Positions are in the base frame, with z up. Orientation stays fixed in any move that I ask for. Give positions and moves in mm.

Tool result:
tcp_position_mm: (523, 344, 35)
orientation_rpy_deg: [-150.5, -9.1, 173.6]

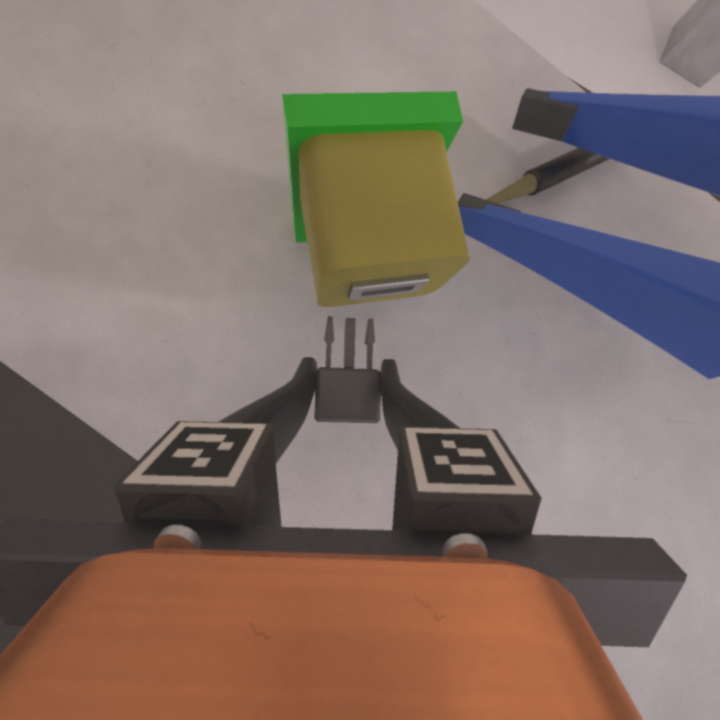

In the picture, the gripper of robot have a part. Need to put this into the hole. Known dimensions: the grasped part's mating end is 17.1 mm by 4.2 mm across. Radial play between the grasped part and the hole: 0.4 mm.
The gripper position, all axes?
(523, 344, 35)
